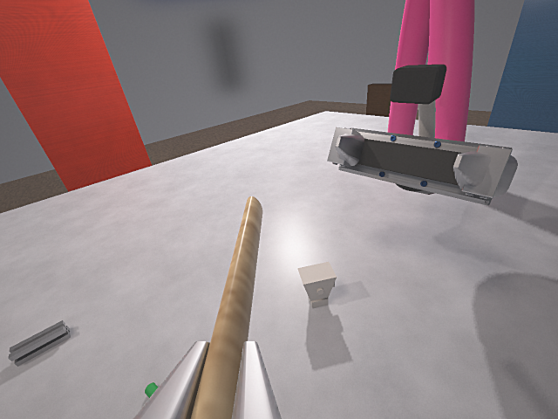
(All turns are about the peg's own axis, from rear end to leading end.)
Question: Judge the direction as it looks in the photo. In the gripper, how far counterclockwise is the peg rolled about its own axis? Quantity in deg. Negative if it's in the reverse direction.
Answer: 18
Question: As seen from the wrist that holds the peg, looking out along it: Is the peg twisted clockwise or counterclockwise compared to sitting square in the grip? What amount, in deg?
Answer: counterclockwise, 18°
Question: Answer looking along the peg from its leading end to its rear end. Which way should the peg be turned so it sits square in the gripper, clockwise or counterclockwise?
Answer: counterclockwise
